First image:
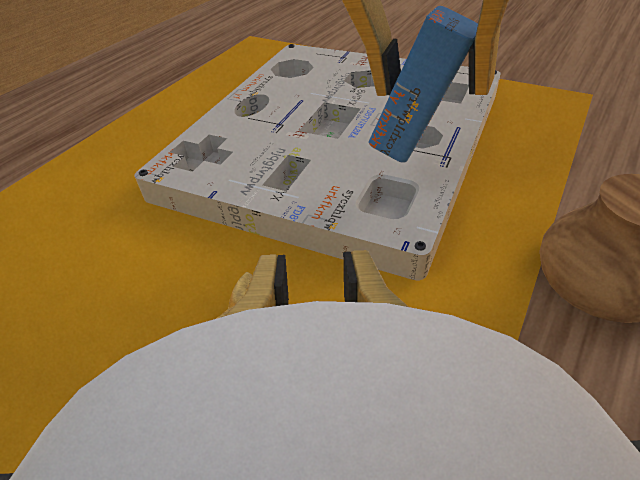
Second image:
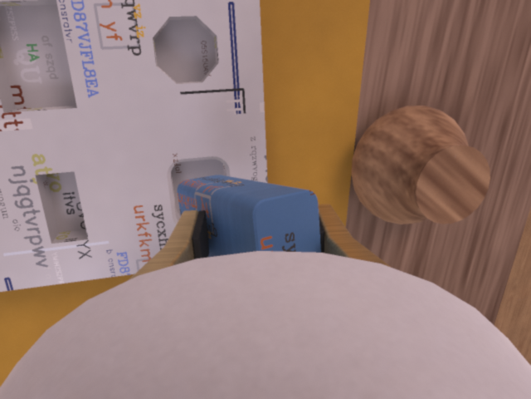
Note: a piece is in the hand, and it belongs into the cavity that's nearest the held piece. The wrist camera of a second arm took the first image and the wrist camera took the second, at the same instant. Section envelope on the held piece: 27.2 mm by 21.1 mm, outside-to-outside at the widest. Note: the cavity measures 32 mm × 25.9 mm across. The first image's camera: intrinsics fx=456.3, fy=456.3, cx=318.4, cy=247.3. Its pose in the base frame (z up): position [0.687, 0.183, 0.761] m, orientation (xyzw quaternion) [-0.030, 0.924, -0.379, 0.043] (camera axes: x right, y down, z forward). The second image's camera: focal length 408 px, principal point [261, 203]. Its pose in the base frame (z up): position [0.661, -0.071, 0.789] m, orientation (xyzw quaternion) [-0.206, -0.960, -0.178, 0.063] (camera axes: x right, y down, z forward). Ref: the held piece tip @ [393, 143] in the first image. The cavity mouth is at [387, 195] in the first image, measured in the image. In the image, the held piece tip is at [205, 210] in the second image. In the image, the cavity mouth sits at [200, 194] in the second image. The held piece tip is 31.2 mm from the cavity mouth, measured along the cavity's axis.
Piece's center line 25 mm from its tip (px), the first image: [415, 99]
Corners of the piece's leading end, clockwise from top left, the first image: [383, 124], [417, 142], [403, 164], [367, 144]
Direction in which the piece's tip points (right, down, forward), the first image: [-0.31, 0.66, 0.69]
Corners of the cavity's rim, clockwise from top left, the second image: [169, 163], [225, 158], [230, 222], [177, 228]
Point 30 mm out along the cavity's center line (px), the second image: [205, 215]
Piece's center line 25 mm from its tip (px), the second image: [232, 221]
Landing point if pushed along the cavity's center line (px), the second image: [200, 188]
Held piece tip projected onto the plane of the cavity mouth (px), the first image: [389, 192]
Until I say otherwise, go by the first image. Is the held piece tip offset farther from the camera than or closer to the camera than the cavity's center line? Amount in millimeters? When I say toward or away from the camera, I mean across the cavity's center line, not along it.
2 mm farther
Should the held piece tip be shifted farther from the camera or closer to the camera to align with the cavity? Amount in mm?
2 mm closer
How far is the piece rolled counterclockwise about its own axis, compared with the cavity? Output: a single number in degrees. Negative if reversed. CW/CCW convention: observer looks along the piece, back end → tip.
0
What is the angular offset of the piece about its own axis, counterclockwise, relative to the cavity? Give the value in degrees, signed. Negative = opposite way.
0
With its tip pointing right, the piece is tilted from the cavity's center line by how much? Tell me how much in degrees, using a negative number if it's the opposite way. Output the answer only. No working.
-21
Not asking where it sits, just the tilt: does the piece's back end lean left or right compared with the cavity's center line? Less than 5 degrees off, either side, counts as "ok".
Right
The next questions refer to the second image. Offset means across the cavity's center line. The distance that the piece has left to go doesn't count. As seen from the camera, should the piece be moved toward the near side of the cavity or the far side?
far
